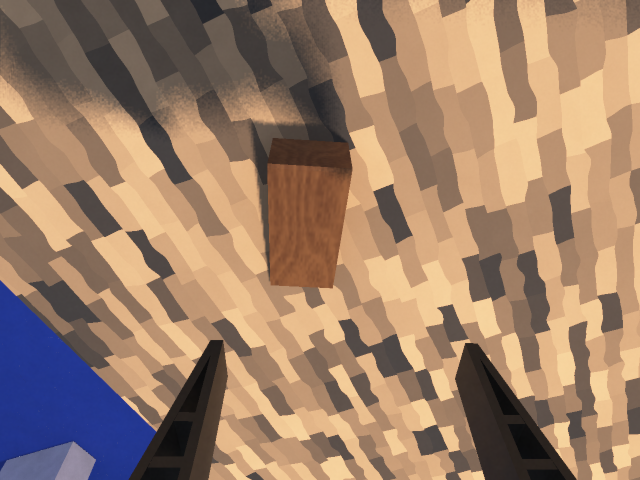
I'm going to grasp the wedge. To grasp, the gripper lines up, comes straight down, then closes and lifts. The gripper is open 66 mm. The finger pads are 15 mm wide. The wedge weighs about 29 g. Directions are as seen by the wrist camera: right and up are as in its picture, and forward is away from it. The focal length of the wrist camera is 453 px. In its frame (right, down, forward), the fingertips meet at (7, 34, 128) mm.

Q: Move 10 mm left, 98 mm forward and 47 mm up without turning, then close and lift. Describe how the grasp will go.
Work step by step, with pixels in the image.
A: Open fingertips: (245, 212) and (378, 214)
Their height above the table: 7 mm
Way in: clear.
The fingers overlap it by 14 mm from their tips.
Width at the pads: 34 mm
Once gripped, the pads press on it head-on.
Weight: about 29 g
Center of mass: (306, 209), 5 mm horizontally from the middle of where it's gripped
The pads can hold that.
Answer: It's held firmly, and lifts cleanly.

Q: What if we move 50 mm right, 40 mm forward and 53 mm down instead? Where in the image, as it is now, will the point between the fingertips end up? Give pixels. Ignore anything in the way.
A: (472, 474)

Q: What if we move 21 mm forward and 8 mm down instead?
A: (340, 367)

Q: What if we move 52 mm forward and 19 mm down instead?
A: (336, 373)

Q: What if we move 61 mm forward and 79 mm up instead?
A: (335, 130)
